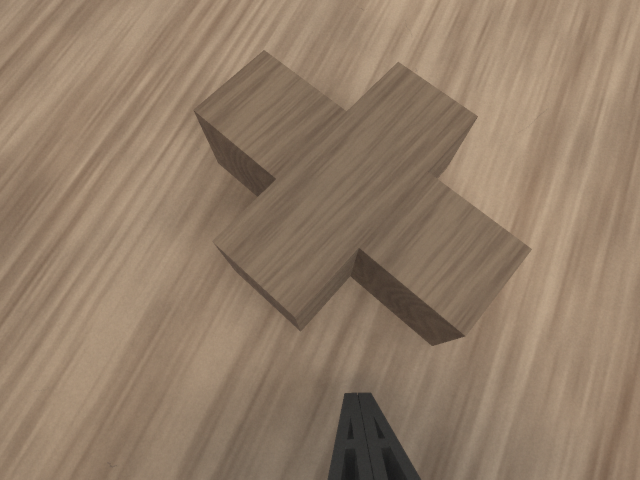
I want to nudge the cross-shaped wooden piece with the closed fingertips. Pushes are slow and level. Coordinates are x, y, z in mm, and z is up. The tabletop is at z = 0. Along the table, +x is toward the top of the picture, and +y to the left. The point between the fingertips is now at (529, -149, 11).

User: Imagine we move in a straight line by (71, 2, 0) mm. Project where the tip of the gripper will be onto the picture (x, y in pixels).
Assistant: (344, 169)

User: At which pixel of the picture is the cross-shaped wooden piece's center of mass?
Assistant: (348, 198)

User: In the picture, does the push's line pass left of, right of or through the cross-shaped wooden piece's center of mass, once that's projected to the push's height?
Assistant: Through it

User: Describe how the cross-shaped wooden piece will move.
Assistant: It slides along with almost no turn.
